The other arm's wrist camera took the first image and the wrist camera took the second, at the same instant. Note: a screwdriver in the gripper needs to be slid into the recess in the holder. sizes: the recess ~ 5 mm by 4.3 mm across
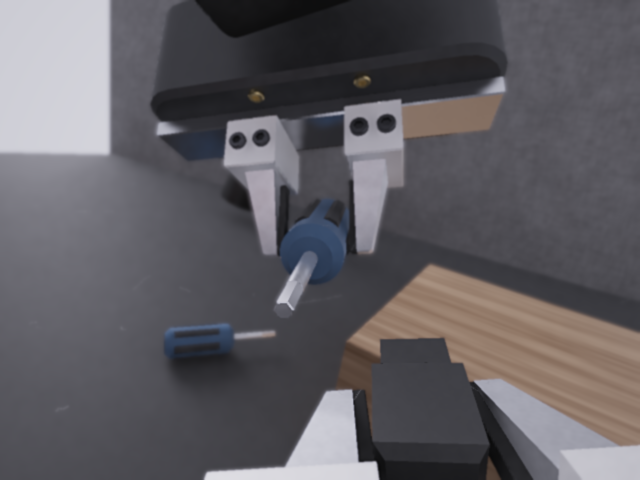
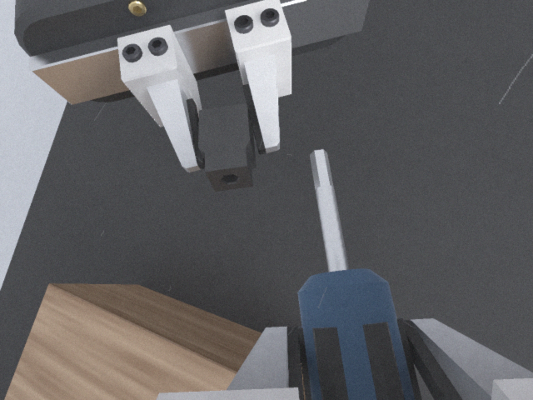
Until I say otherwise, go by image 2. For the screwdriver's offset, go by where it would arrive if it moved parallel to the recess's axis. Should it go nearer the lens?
No
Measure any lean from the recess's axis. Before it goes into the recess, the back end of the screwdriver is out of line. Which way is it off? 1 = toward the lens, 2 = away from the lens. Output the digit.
2
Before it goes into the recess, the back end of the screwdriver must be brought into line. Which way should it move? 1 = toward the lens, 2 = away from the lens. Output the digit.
1
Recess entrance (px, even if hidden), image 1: [412, 360]
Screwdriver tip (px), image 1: [283, 310]
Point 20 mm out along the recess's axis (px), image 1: [403, 301]
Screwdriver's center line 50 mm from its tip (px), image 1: [320, 237]
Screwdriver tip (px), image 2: [318, 152]
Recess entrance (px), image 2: [230, 179]
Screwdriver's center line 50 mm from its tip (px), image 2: [357, 377]
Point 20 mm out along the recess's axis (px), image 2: [232, 243]
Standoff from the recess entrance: 2.9 mm
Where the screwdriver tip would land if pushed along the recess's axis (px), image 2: [316, 143]
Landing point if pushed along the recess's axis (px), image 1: [280, 319]
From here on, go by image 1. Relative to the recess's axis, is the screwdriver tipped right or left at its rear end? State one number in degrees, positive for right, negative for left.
2
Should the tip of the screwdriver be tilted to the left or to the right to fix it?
The tip should be tilted to the right.
